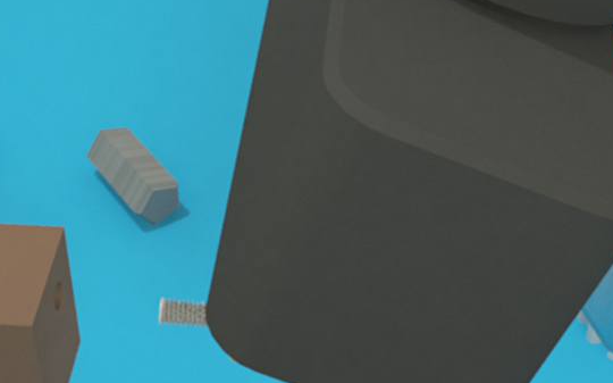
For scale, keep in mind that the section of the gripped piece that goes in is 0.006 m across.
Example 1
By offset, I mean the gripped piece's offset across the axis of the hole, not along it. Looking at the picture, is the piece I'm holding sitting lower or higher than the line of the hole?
lower
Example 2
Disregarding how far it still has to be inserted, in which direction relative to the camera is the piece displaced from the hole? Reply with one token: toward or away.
toward
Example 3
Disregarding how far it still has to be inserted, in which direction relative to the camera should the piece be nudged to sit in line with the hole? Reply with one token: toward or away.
away
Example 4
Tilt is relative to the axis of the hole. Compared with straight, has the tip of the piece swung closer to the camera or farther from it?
closer
